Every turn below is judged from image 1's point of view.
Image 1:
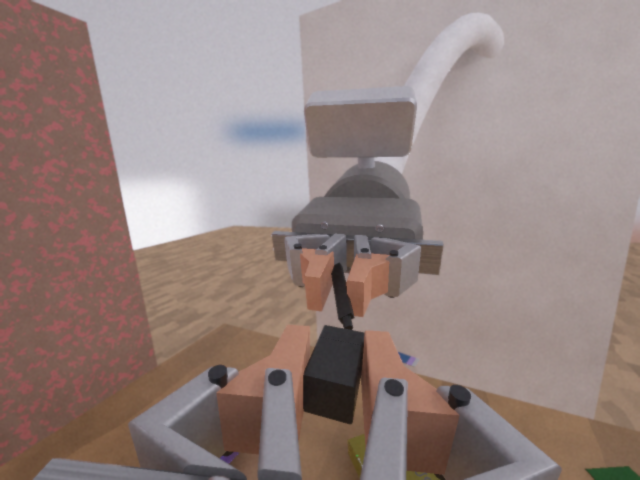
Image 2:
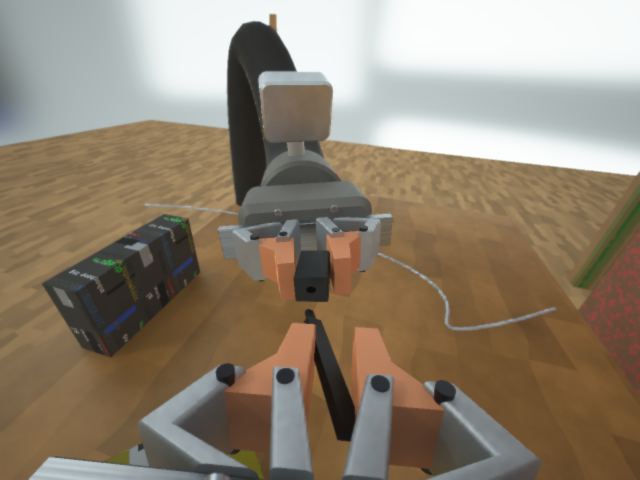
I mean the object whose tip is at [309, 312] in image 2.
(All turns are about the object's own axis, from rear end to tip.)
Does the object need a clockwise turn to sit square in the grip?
yes
